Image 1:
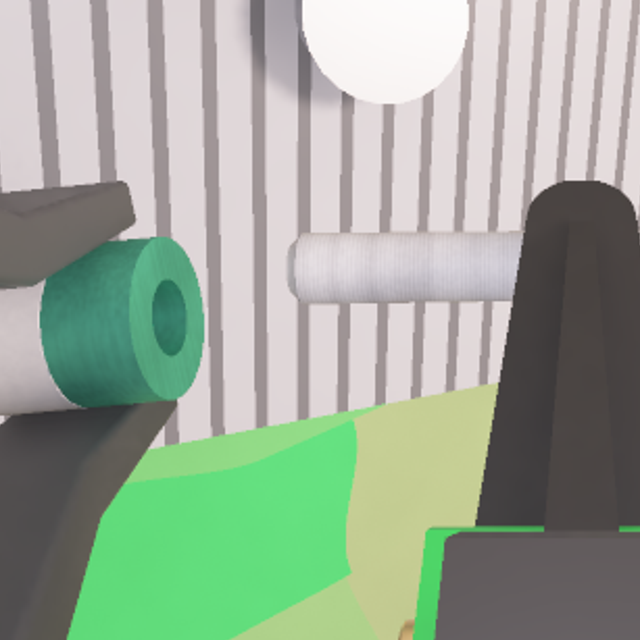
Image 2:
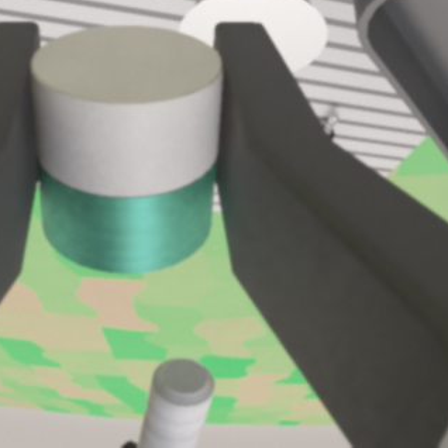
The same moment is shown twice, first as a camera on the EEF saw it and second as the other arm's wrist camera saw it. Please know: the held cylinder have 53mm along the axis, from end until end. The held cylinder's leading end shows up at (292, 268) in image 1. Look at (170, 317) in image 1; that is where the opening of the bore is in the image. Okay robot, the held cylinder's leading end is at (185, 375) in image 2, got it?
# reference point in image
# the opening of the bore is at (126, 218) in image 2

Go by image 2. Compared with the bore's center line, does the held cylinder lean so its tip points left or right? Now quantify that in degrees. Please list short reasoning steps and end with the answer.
Tip at (185, 375)
10 mm back along its center line: (175, 413)
If it were straight, that would be at (181, 416)
The difference has a component of 6.6 px left
At about 6.47 px/mm, that's 6.6 / 6.47 = 1.0 mm
Its tail end leans asin(1.0 / 10) = 6° that way, so its tip points right
So: 6 degrees right
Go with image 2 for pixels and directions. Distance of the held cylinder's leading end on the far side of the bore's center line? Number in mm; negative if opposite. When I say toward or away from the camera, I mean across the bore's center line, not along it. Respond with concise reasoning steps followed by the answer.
Image 2: tip at (185, 375), bore at (126, 218)
Image 1: tip at (292, 268), bore at (170, 317)
Let g be the gap along the axis, d the offset away from image 2's camera, and s the offset to the right in image 2
s ≈ 9.0 mm
In image 2 it looks 23.4 mm out along the axis: 0.8 g - 0.6 d + 0.03 s = 23.4
In image 1 it looks 14.8 mm out along the axis: 0.91 g + 0.38 d - 0.15 s = 14.8
Solving: g = 21.7 mm, d = -9.6 mm
So: -9.6
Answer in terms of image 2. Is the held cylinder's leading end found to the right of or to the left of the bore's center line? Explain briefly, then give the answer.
Tip at (185, 375), bore at (126, 218)
Gap along the axis ≈ 21.7 mm
Pushed straight in, it lands at (193, 265)
Its miss has a component of 68.5 px right
Scale that way ≈ 7.59 px/mm
Offset = 68.5 / 7.59 = 9.0 mm
So: right
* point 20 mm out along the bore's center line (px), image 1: (310, 304)
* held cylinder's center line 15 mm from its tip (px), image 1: (409, 267)
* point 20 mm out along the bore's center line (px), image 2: (126, 321)
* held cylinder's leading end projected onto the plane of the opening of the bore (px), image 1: (125, 283)
